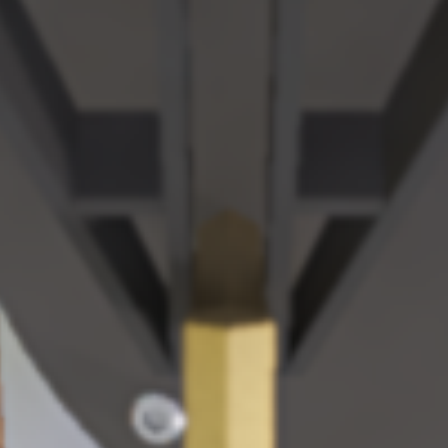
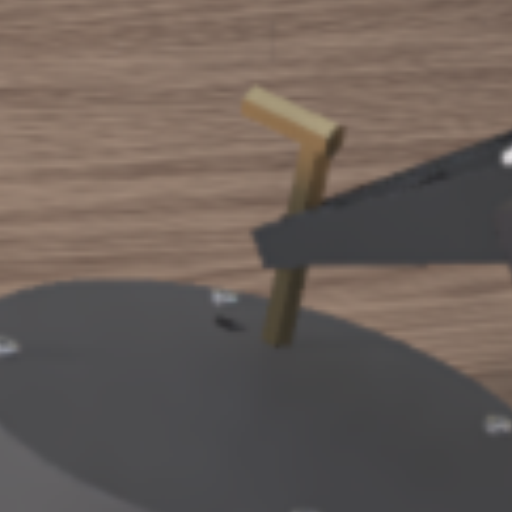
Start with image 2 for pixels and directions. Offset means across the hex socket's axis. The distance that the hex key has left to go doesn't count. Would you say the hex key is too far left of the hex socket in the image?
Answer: No
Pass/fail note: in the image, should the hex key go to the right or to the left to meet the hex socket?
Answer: To the left
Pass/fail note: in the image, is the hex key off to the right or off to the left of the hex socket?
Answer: Off to the right
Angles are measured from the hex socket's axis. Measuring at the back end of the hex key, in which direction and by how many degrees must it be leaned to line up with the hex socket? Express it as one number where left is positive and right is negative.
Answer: -3°
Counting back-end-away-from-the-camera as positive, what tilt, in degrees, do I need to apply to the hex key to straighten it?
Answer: 13 degrees
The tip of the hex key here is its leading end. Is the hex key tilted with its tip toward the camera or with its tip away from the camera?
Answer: It's tilted 13° with its tip away from the camera.
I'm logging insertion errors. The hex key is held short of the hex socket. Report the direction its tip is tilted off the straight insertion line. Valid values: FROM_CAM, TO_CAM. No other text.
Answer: FROM_CAM
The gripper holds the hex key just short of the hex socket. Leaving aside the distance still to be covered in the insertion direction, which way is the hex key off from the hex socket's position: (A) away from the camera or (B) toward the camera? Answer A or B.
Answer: B
